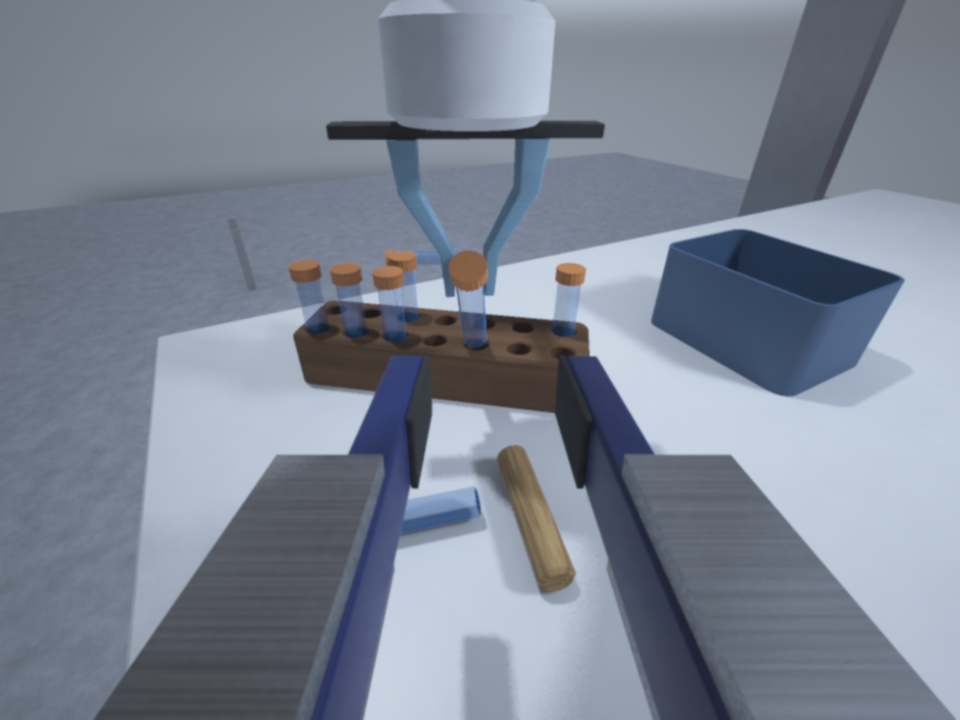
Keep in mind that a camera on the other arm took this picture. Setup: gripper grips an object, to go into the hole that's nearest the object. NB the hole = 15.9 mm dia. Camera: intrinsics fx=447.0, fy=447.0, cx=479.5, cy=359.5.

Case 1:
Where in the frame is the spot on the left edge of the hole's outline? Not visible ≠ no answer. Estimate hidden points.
[464, 343]

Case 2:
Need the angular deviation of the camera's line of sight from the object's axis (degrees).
25

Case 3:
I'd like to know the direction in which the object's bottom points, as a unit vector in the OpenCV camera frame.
[0.03, 0.38, 0.92]

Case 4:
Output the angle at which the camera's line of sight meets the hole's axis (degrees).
58

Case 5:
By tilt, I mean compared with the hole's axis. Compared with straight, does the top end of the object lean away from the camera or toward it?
toward

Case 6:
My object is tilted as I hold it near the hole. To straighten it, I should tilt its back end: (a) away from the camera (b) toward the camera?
a

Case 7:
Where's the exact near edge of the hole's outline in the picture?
[476, 349]

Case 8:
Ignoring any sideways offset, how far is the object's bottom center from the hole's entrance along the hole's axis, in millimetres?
4.0 mm

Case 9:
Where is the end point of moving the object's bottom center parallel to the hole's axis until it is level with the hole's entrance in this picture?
[474, 343]

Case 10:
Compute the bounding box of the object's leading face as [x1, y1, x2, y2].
[464, 328, 485, 347]

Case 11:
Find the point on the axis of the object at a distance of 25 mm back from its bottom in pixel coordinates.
[473, 320]

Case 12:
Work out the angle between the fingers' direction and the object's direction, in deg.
34

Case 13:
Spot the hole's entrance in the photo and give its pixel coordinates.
[476, 343]

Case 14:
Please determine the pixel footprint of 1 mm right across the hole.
1.5

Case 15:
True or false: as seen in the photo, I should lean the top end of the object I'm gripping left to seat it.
False

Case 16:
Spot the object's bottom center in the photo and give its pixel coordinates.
[474, 338]

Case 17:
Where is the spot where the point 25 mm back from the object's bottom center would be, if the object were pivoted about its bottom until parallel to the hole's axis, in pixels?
[474, 304]

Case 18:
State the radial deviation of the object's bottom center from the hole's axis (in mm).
1.0
